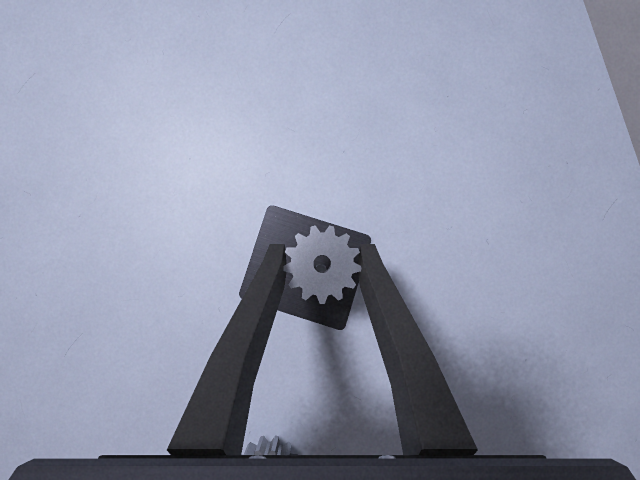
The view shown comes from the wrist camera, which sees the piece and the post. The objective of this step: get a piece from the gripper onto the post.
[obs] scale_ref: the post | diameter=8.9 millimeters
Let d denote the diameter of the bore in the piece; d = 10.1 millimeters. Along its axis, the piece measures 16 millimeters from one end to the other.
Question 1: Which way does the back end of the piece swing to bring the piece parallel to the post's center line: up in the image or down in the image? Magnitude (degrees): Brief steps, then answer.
Leading end at (322, 263)
10 mm back along its center line: (322, 263)
If it were straight, that would be at (322, 263)
The difference has a component of 0.0 px down in the image
At about 1.72 px/mm, that's 0.0 / 1.72 = 0.0 mm
Its back end leans asin(0.0 / 10) = 0° that way
=> 0°

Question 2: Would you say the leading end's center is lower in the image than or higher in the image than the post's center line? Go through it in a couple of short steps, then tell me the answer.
Leading end at (322, 263), post at (320, 272)
Gap along the axis ≈ 5.1 mm
Pushed straight on, it lands at (322, 263)
Its miss has a component of 8.9 px up in the image
Scale that way ≈ 1.59 px/mm
Offset = 8.9 / 1.59 = 5.6 mm
=> higher
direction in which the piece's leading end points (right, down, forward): [0.00, 0.08, 1.00]
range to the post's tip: 18.4 cm
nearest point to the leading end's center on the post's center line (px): (320, 272)
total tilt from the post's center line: 0°
